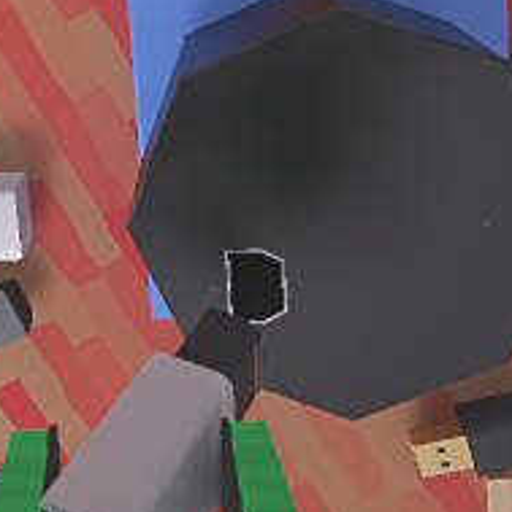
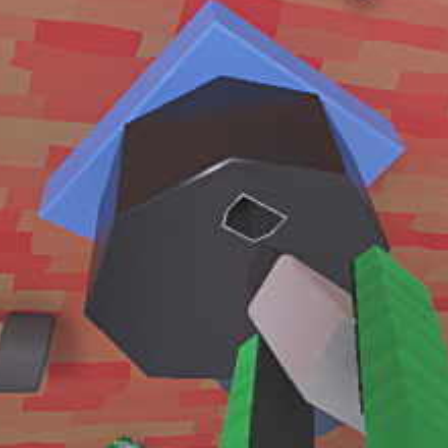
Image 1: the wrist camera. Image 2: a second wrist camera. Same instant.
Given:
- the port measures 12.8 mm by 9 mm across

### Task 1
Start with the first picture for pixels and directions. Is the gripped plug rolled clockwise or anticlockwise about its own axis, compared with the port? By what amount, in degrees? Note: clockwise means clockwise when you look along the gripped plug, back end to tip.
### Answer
2.2 degrees clockwise
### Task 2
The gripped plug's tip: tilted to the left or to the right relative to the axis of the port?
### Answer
Right
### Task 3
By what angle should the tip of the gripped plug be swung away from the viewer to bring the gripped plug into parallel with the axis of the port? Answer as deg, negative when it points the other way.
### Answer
7.7
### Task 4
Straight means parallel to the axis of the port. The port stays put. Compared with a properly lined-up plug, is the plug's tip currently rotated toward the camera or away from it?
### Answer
The tip is rotated 7.7° toward the camera.
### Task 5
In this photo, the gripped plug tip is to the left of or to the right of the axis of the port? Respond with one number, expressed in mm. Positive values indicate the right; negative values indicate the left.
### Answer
-3.6
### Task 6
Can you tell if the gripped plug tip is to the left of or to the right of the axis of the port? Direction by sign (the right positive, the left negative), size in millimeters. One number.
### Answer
-3.6
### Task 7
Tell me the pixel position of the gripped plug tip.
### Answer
(238, 348)
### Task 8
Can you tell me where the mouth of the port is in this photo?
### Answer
(256, 286)
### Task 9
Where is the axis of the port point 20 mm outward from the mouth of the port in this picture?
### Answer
(264, 357)
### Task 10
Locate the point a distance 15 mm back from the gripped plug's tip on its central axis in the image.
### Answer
(191, 419)
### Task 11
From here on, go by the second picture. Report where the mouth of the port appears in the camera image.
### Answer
(251, 219)
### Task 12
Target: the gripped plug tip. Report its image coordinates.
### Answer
(274, 274)
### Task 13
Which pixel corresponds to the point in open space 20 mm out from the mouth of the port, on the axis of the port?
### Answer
(263, 295)
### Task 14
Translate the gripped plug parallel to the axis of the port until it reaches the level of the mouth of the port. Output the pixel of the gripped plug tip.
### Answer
(262, 209)
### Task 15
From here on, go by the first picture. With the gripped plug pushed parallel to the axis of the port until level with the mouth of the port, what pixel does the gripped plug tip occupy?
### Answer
(234, 286)
